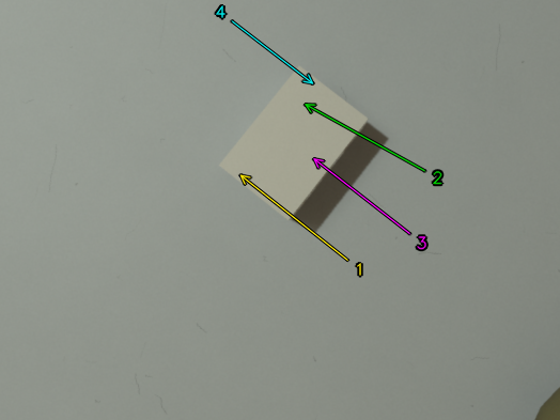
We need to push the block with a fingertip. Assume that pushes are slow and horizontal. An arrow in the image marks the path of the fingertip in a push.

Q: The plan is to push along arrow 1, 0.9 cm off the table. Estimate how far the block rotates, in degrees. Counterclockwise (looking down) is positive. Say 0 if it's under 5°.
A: -52

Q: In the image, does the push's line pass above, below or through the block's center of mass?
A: Below it

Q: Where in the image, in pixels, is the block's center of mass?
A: (294, 145)

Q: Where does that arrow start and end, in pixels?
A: From (347, 260) to (240, 175)
